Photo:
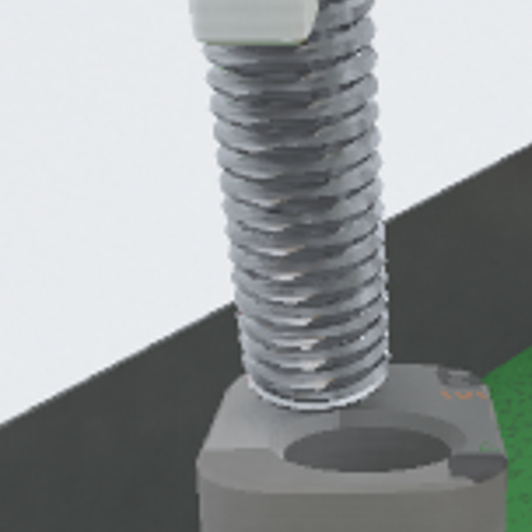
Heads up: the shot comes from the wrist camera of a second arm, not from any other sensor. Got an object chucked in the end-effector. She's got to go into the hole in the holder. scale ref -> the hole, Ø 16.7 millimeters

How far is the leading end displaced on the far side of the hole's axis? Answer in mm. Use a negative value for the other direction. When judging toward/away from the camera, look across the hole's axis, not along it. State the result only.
15.3
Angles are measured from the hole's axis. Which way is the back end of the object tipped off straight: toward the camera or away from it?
The back end is tipped toward the camera.
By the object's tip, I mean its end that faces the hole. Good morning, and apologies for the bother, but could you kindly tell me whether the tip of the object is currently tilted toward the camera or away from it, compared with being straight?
Away
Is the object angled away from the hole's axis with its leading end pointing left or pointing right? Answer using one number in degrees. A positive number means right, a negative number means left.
2
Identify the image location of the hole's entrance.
(367,438)
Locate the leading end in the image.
(318,373)
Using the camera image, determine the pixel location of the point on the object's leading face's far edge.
(317,338)
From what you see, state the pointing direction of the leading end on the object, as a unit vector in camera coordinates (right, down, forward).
[0.01, 0.77, 0.64]
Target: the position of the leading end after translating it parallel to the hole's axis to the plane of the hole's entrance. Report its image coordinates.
(319,395)
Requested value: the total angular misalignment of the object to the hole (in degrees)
19
